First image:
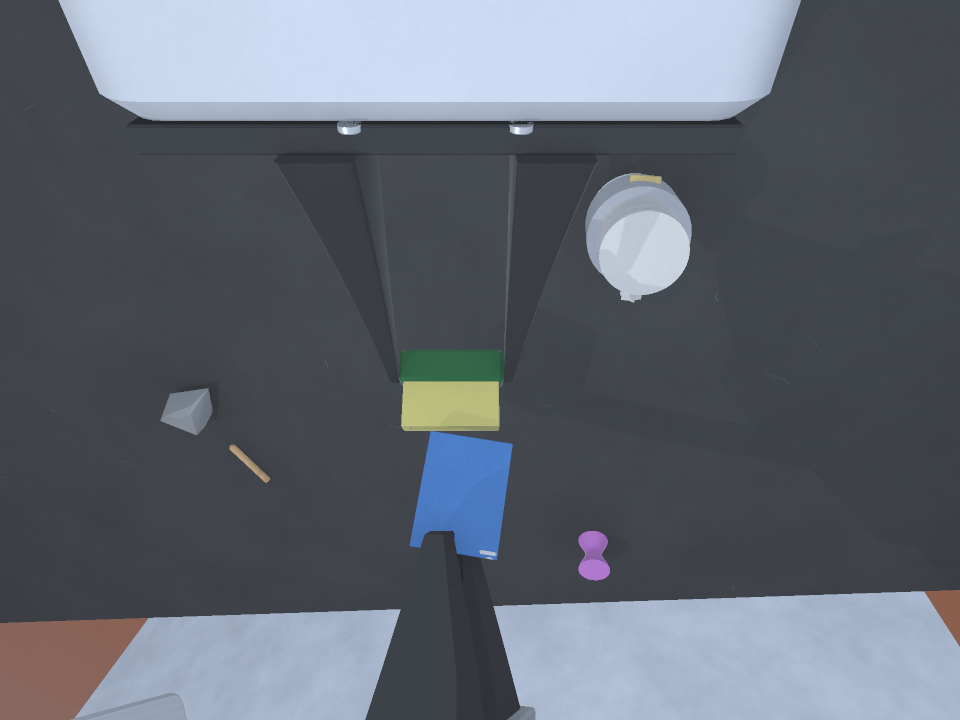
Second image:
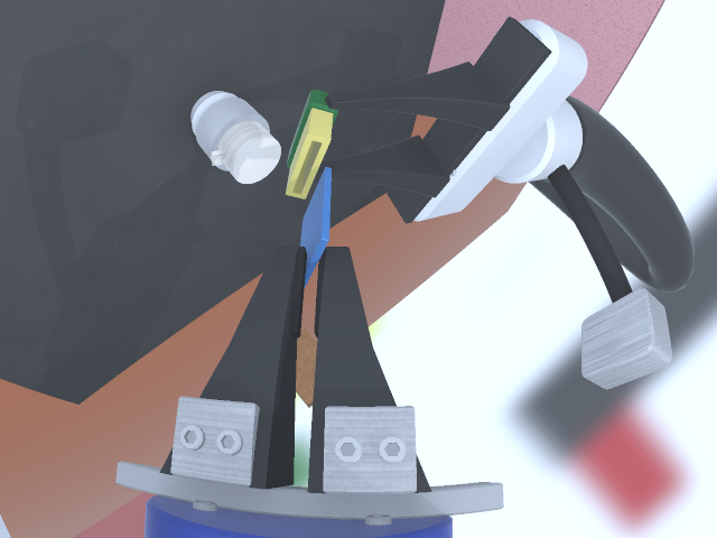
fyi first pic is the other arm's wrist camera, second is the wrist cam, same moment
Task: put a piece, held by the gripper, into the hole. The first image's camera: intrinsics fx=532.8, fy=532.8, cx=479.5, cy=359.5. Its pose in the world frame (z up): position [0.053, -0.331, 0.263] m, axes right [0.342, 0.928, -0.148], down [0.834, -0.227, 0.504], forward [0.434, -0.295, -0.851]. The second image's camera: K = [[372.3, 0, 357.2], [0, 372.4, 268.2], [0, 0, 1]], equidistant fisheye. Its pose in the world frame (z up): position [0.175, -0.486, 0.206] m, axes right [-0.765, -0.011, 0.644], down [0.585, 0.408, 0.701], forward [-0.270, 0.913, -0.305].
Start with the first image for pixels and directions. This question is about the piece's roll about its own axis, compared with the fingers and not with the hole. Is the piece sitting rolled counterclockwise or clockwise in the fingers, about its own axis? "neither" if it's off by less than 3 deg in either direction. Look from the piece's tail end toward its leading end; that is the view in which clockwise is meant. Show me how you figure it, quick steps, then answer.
Across its leading end, its midline runs from [431, 431] to [512, 444]
Square in the fingers, that would run from [435, 434] to [510, 440]
So it's rolled about 24° clockwise
Final answer: clockwise

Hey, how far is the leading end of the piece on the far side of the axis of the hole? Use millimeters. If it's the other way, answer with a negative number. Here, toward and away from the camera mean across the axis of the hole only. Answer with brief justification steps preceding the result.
The first image: leading end at [471, 437], hole at [450, 428]
The second image: leading end at [316, 194], hole at [306, 169]
Let g be the gap along the axis, d the offset away from the first image's camera, and s the offset to the right in the first image
s ≈ 6.2 mm
In the first image it looks 2.6 mm out along the axis: 0.98 g + 0.2 d = 2.6
In the second image it looks 4.6 mm across the axis (right is positive): -0.98 d - 0.21 s = 4.6
Solving: g = 3.9 mm, d = -6.0 mm
Final answer: -6.0

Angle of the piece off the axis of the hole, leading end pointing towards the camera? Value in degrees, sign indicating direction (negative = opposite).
2

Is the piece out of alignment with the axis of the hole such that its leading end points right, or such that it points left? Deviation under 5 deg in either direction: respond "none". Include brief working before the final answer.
Leading end at [471, 437]
20 mm back along its center line: [460, 508]
If it were straight, that would be at [471, 508]
The difference has a component of 11.0 px left
At about 3.58 px/mm, that's 11.0 / 3.58 = 3.1 mm
Its tail end leans asin(3.1 / 20) = 9° that way, so its leading end points right
Final answer: right
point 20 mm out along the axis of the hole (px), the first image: [449, 496]
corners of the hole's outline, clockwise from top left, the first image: [409, 427], [492, 427], [491, 429], [410, 429]
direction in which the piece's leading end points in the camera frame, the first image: [0.15, -0.94, 0.30]
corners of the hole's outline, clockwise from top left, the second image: [312, 140], [322, 143], [301, 194], [292, 192]
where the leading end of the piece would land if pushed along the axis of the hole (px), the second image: [317, 186]
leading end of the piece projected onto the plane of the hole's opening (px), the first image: [471, 424]

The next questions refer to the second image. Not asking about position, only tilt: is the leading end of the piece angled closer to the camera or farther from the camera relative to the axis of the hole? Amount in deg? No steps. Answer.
farther, 9 deg

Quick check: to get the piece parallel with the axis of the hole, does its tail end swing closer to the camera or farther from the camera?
farther
